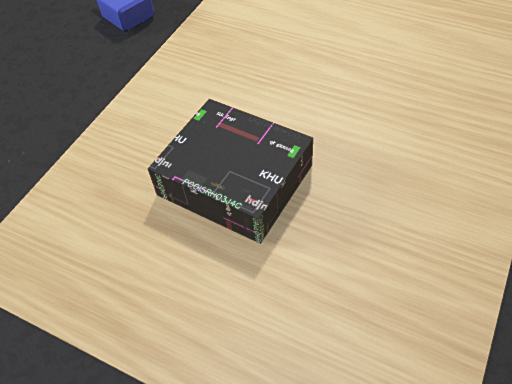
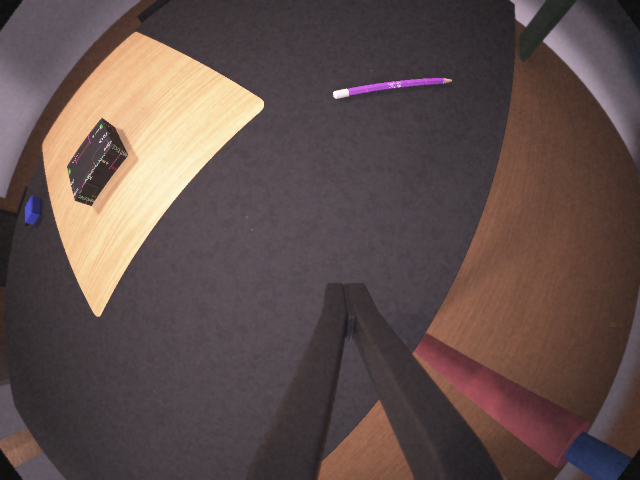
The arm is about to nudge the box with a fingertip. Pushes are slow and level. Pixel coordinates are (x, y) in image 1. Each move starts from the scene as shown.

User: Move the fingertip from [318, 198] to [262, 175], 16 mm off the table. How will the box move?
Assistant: It slides along with almost no turn.

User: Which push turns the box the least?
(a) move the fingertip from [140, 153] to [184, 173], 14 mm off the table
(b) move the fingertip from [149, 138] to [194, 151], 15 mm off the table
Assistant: (b)

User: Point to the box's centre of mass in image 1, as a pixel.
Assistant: [233, 167]

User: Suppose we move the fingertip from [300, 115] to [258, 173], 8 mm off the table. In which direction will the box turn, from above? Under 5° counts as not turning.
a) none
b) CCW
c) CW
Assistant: c

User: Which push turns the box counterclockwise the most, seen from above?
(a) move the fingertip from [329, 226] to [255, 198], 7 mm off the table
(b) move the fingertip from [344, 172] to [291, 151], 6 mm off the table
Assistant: (b)

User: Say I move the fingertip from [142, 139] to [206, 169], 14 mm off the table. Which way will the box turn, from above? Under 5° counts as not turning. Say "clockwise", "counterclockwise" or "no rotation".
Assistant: counterclockwise

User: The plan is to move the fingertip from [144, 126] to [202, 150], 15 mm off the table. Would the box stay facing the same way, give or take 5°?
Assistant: Yes

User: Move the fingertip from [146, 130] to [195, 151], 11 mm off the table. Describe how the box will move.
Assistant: It slides along with almost no turn.

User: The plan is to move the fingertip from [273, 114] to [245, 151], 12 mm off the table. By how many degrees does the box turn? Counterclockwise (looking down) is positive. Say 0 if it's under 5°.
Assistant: 0

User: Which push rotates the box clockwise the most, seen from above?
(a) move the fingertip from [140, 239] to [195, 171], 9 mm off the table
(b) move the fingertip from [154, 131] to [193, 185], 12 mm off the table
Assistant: (a)
